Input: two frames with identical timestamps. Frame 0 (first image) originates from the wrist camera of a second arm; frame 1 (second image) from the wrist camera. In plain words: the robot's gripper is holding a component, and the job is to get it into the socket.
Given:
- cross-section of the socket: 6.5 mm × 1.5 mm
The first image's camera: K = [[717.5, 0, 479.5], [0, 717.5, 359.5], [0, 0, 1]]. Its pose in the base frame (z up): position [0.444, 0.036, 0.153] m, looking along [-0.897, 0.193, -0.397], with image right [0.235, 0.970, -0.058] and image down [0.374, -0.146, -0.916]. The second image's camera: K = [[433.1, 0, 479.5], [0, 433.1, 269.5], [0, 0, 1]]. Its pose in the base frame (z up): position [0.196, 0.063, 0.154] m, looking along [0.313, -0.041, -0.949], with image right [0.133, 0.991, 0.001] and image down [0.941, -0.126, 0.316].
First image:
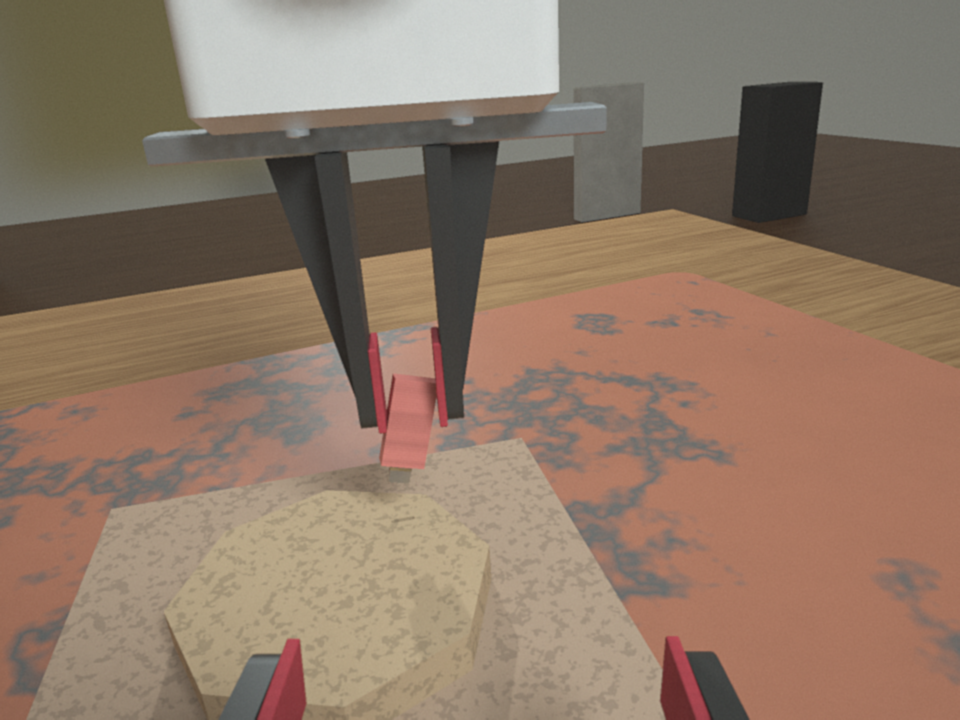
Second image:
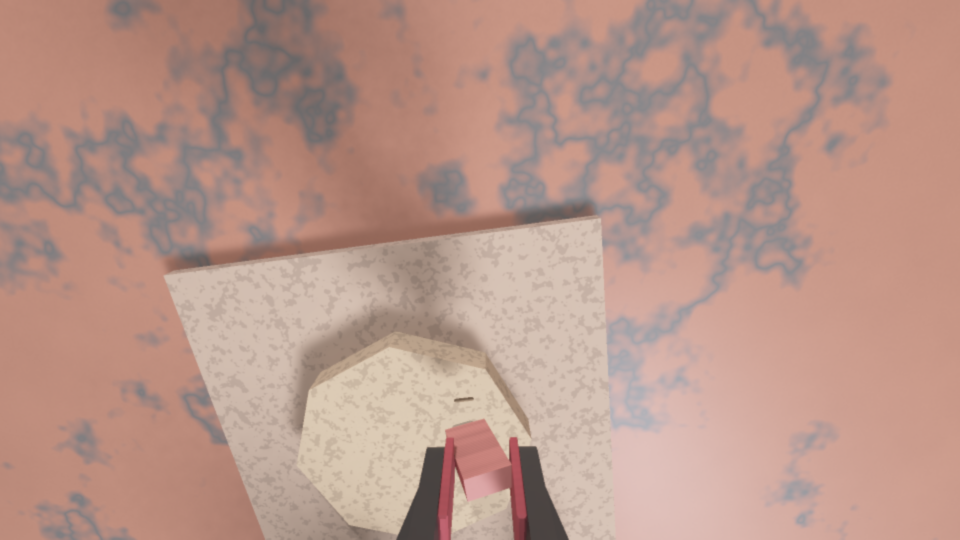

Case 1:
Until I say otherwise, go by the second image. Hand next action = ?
Tilt the component's rear end 14° left and 12° away from the camera, pivoting on its tip. Then push it straight in.

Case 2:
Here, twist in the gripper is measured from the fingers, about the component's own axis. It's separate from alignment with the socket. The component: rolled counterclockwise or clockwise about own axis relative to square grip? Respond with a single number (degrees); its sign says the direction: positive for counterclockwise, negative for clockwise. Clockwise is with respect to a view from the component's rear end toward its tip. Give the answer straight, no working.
9
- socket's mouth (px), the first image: (402, 519)
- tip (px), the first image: (398, 482)
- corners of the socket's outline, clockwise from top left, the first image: (391, 520), (413, 515), (414, 519), (391, 523)
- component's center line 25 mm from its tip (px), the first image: (413, 393)
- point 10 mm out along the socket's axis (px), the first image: (399, 489)
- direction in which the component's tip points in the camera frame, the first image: [-0.18, 0.97, 0.19]
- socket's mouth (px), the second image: (463, 399)
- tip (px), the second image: (462, 424)
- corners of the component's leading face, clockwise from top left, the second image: (452, 425), (471, 419), (472, 423), (452, 428)
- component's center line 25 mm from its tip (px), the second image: (485, 473)
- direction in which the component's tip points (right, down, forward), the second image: [-0.26, -0.12, 0.96]
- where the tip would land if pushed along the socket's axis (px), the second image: (463, 399)
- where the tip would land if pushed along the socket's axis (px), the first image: (402, 519)
